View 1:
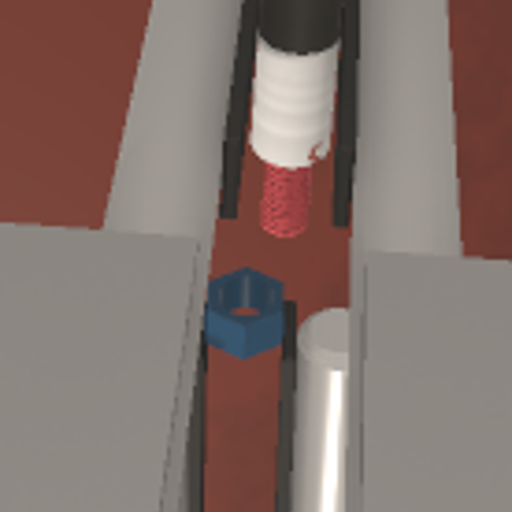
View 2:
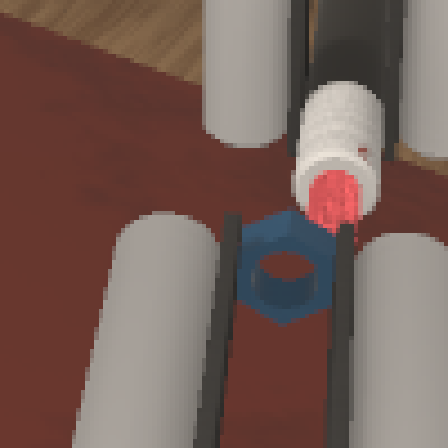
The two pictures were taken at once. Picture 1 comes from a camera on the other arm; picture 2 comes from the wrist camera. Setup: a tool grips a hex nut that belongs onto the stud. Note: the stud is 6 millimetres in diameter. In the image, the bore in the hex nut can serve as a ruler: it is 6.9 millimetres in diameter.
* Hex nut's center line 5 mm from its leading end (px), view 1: (244, 326)
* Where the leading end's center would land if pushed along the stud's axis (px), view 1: (249, 243)
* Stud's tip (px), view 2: (329, 247)
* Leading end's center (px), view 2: (287, 251)
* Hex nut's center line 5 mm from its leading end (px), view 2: (285, 279)
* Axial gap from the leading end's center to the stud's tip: 8.1 mm

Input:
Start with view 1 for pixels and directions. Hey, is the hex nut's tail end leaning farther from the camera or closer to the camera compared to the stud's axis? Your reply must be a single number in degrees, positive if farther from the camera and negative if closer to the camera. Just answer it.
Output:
0
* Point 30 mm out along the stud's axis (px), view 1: (269, 403)
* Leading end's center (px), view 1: (245, 295)
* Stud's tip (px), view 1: (284, 221)
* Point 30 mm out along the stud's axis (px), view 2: (311, 425)

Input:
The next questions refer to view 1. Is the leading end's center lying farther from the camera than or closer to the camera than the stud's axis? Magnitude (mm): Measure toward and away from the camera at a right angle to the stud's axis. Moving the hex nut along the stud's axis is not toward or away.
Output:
Closer, 4.5 mm

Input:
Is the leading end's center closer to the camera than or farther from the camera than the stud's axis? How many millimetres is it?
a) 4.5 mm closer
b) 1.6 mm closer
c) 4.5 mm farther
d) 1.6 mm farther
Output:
a
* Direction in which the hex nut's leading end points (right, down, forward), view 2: [0.03, -0.41, 0.91]
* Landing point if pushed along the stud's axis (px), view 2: (293, 209)
